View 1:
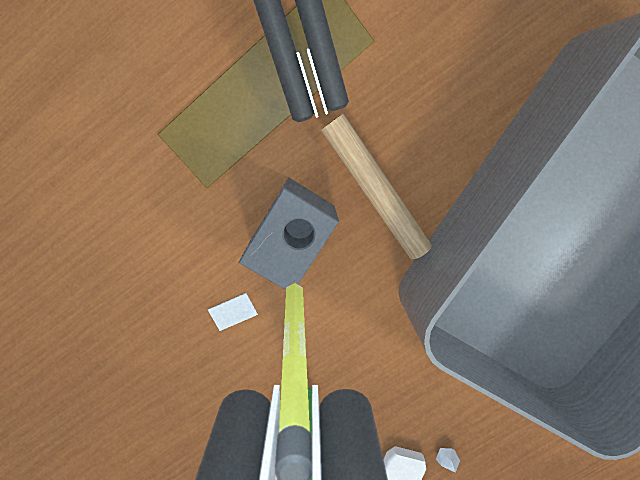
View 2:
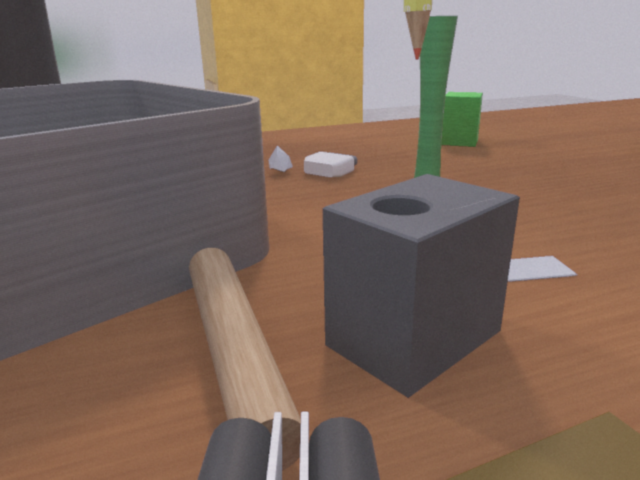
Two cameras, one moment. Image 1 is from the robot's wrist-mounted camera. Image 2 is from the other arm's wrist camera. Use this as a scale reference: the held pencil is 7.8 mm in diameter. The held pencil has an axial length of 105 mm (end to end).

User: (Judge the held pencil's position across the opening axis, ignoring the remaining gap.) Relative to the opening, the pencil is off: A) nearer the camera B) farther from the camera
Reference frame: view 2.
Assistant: B

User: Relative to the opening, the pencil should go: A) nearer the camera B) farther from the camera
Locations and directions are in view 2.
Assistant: A

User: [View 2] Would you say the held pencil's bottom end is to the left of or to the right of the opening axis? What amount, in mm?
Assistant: 2 mm right

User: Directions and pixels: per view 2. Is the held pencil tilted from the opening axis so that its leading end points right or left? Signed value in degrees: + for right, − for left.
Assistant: +2

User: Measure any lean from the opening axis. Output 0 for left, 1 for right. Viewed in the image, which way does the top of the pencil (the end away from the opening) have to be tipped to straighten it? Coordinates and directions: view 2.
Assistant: 1
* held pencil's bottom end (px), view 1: (294, 281)
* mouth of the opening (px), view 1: (298, 234)
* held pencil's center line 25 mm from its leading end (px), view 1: (294, 305)
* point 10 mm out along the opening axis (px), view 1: (298, 239)
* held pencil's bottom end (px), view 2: (416, 59)
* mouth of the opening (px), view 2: (401, 204)
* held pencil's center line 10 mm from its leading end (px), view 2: (417, 19)
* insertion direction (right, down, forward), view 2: [0.02, 0.92, 0.40]
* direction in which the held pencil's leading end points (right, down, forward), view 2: [0.05, 0.93, 0.37]
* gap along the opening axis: 37 mm
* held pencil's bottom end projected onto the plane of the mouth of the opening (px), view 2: (410, 191)
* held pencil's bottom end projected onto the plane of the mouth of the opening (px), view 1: (297, 256)
